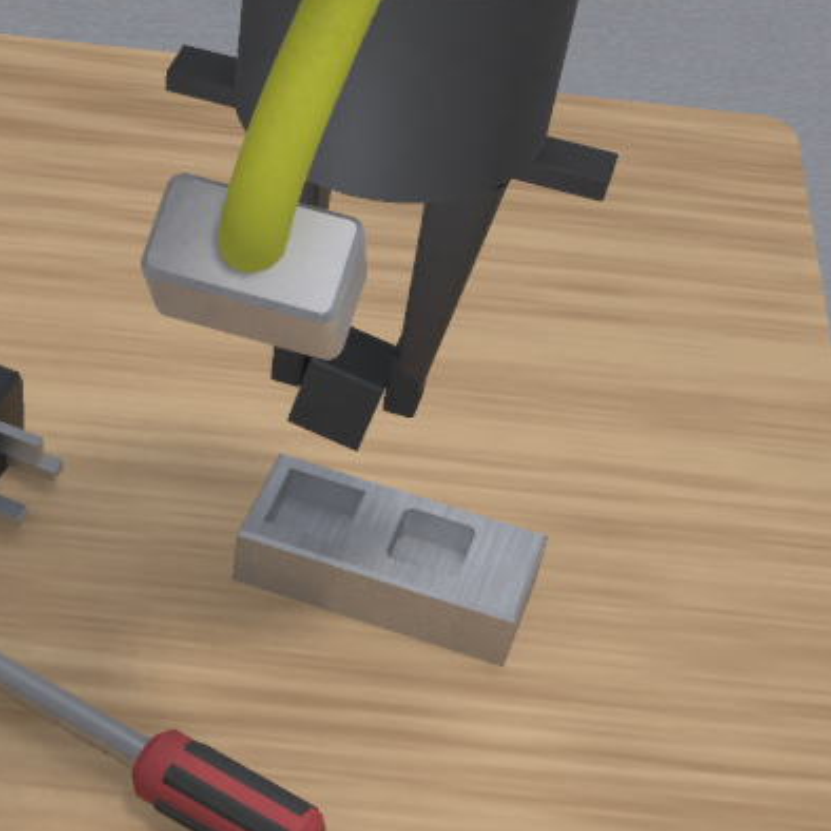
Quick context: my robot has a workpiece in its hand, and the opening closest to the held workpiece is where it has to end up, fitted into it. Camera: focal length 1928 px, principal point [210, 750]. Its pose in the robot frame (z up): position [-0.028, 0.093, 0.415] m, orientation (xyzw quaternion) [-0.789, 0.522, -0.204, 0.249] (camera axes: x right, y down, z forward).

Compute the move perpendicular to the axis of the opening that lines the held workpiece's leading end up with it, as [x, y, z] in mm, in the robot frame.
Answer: [4.6, 2.0, 0.0]
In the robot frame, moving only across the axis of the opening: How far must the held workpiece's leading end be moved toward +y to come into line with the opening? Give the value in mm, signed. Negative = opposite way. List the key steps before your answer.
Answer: Move to the right ≈ -0.9 mm, along [0.24, -0.97, 0.00]
Move further from the camera ≈ 5.0 mm, along [0.97, 0.24, 0.00]
y: -0.9 × -0.97 + 5.0 × 0.24 = 2.1 mm
Answer: 2.1
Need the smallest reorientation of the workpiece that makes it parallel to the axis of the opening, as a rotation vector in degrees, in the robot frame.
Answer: [-10, -6, 0]
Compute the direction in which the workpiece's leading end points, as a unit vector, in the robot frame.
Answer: [-0.10, 0.17, -0.98]
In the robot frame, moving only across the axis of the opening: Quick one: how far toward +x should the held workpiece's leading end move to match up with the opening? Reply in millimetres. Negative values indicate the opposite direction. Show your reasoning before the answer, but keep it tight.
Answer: Move to the right ≈ -0.9 mm, along [0.24, -0.97, 0.00]
Move further from the camera ≈ 5.0 mm, along [0.97, 0.24, 0.00]
x: -0.9 × 0.24 + 5.0 × 0.97 = 4.6 mm
Answer: 4.6
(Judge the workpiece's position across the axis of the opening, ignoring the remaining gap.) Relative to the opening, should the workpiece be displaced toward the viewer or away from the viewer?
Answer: Away from the viewer
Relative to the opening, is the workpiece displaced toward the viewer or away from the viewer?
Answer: Toward the viewer
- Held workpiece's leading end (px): [331, 416]
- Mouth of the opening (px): [315, 505]
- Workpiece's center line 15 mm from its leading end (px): [348, 374]
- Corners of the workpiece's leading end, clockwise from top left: [308, 381], [373, 410], [355, 451], [288, 422]
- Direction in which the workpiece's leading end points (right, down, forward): [-0.26, 0.61, 0.75]
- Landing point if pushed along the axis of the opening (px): [316, 518]
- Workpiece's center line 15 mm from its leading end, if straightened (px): [337, 373]
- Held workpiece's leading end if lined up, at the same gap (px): [330, 403]
